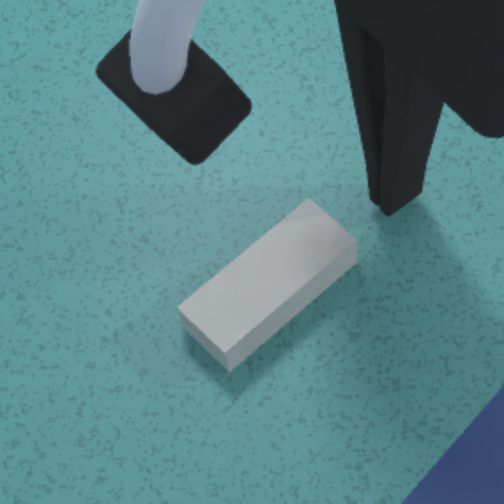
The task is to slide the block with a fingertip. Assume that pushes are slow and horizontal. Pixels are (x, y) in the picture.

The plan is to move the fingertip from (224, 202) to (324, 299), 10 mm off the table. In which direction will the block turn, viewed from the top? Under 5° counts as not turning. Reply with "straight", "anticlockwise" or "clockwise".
clockwise
